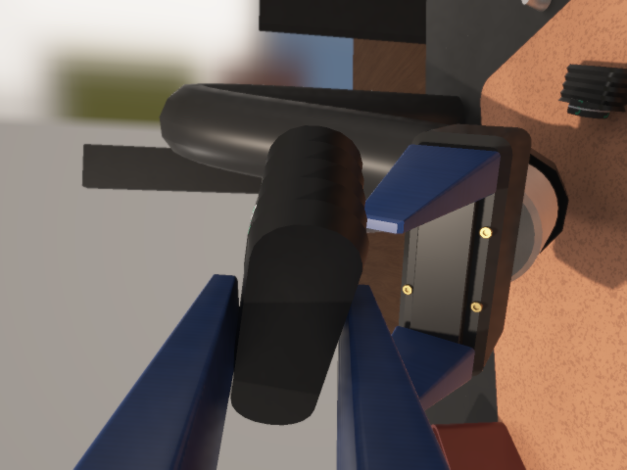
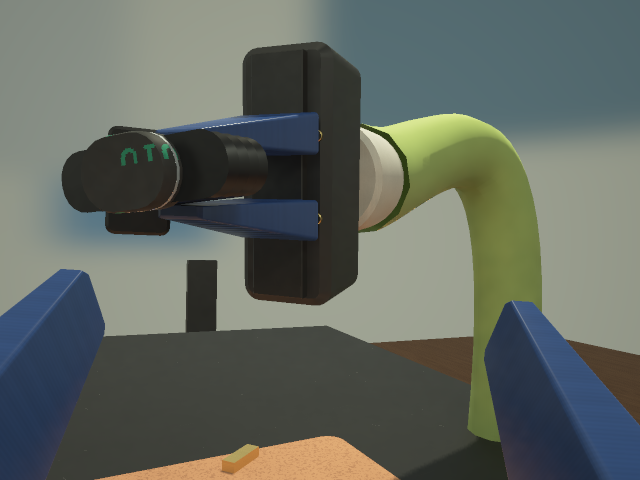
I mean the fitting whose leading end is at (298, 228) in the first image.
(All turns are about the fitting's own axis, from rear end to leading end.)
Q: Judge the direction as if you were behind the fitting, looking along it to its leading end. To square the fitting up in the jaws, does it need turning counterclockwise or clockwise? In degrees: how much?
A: 7° counterclockwise
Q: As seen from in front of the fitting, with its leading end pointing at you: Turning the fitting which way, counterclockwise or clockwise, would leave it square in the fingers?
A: Clockwise
